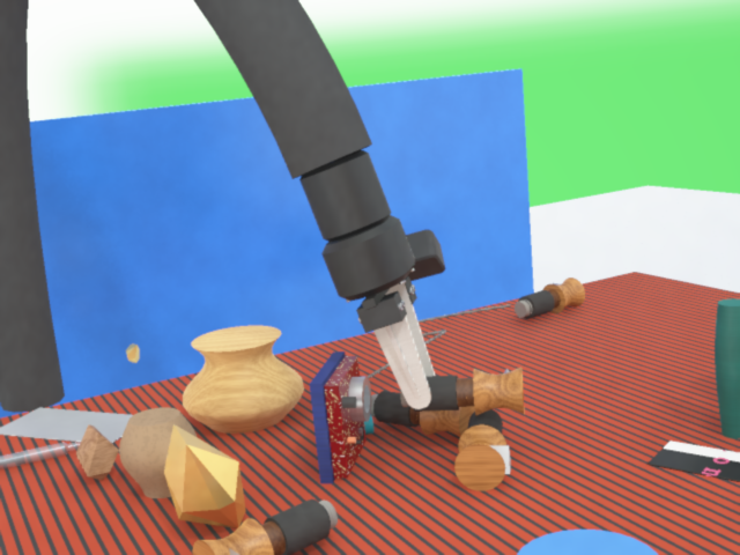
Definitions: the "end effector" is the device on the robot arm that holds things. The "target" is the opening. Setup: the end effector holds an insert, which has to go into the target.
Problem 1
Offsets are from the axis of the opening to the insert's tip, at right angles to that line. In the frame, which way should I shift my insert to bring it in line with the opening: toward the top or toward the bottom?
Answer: bottom

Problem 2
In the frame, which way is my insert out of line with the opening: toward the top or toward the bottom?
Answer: top

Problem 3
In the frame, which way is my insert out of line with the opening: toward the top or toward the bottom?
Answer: top
